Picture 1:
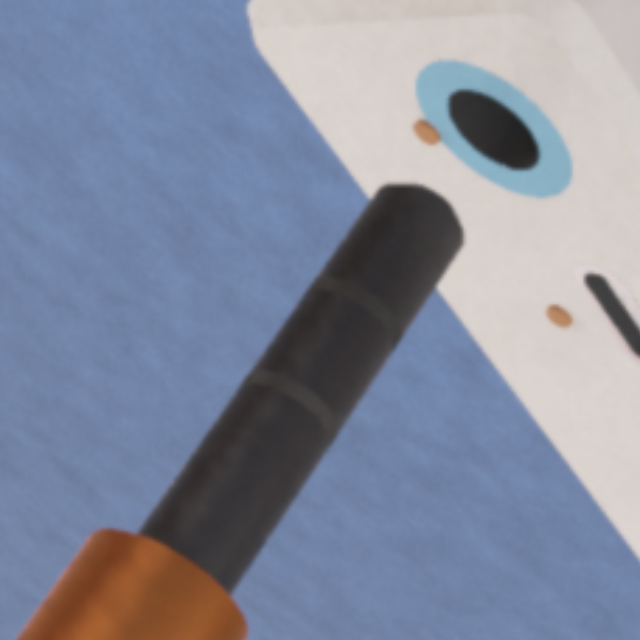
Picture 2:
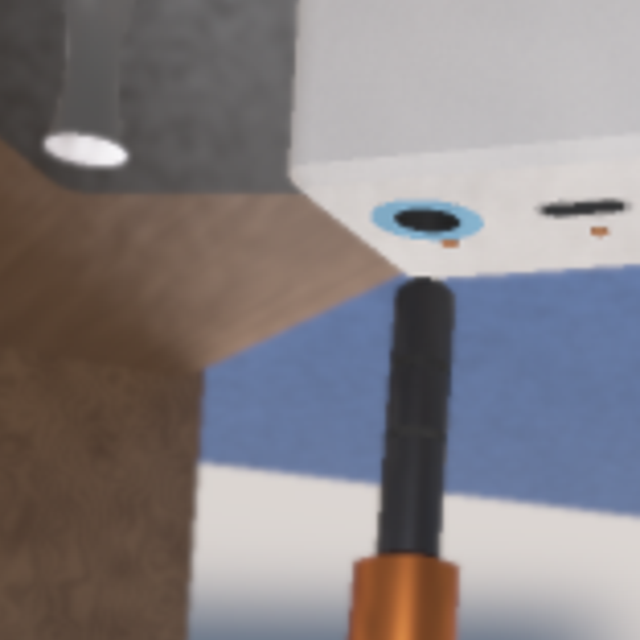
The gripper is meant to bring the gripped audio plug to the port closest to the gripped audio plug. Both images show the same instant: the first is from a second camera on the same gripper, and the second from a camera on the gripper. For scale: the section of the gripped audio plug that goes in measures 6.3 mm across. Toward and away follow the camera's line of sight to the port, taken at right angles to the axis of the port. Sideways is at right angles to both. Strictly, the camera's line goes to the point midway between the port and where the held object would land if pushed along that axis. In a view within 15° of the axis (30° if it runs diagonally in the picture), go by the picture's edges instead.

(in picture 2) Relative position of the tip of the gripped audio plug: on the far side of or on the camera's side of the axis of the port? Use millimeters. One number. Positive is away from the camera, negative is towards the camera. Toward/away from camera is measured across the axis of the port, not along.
0.3
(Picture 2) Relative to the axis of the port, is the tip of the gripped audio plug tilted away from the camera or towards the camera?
away
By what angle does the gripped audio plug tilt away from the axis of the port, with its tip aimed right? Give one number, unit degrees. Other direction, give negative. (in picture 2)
2
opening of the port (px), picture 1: (493, 130)
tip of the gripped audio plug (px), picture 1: (427, 208)
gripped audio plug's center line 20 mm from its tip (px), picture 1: (260, 452)
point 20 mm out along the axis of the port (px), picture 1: (308, 359)
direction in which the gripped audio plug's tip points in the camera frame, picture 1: [0.46, -0.73, 0.50]
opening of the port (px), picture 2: (427, 220)
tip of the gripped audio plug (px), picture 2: (426, 286)
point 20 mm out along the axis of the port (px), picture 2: (420, 405)
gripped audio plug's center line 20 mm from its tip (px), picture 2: (413, 469)
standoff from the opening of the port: 7.1 mm
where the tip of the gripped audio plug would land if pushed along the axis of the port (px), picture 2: (428, 221)
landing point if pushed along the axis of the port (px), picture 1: (490, 130)
